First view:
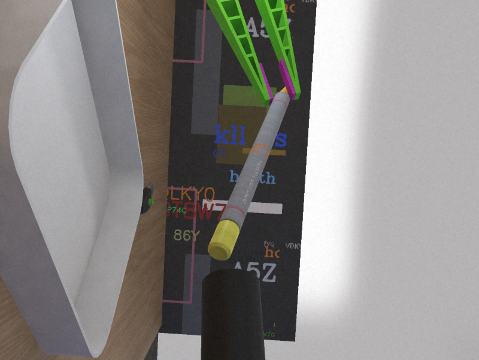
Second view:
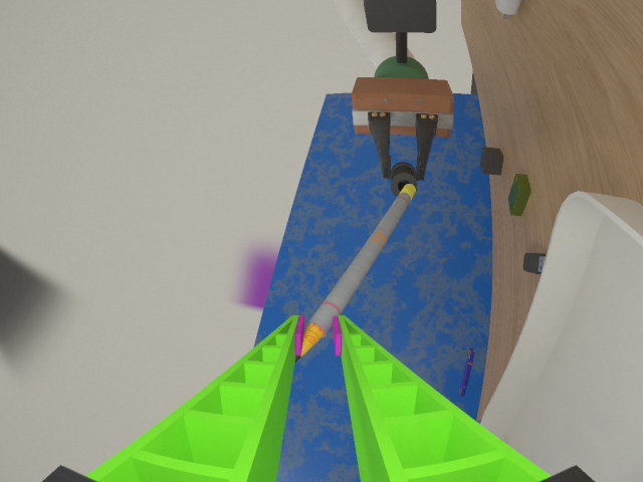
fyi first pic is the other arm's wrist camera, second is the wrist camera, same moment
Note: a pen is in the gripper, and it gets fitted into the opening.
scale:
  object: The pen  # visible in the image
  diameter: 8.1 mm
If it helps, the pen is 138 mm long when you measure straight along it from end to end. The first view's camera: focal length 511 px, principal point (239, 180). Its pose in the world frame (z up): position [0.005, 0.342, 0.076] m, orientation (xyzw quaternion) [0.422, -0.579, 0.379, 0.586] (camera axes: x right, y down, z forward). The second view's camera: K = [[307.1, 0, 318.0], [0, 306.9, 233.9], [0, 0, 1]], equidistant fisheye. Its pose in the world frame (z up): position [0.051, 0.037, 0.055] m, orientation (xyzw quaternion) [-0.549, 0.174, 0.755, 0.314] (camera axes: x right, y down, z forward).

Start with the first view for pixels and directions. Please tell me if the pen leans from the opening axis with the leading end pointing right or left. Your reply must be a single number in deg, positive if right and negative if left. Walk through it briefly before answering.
Leading end at (218, 253)
50 mm back along its center line: (251, 172)
If it were straight, that would be at (216, 147)
The difference has a component of 34.8 px right
At about 2.47 px/mm, that's 34.8 / 2.47 = 14.1 mm
Its rear end leans asin(14.1 / 50) = 16° that way, so its leading end points left
So: -16

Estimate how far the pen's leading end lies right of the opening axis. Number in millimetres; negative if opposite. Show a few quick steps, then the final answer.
Leading end at (218, 253), opening at (230, 283)
Gap along the axis ≈ 11.2 mm
Pushed straight in, it lands at (218, 282)
Its miss has a component of 11.8 px left
Scale that way ≈ 3.12 px/mm
Offset = 11.8 / 3.12 = 3.8 mm
So: -3.8

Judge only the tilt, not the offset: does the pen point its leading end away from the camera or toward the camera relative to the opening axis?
toward

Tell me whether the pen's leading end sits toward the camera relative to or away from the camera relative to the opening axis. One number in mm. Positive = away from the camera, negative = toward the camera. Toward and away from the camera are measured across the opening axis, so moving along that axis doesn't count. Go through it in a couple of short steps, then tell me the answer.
The first view: leading end at (218, 253), opening at (230, 283)
The second view: leading end at (410, 188), opening at (404, 186)
Let g be the gap along the axis, d the offset away from the first view's camera, and s the offset to the right in the first view
s ≈ -3.8 mm
In the first view it looks 10.1 mm out along the axis: 0.87 g - 0.5 d - 0.01 s = 10.1
In the second view it looks 2.0 mm out along the axis: 0.21 g + 0.97 d - 0.11 s = 2.0
Solving: g = 11.1 mm, d = -0.8 mm
So: -0.8
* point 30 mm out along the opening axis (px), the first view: (228, 210)
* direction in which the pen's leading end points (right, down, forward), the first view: [-0.24, 0.55, -0.80]
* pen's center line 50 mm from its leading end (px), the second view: (384, 228)
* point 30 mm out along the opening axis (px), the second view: (404, 196)
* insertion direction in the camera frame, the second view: [0.25, -0.36, 0.90]
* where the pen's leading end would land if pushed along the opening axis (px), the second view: (409, 185)

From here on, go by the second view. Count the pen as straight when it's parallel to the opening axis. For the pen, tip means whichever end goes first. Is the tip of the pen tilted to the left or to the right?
The tip is tilted to the right.

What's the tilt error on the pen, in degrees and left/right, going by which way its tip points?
16° right
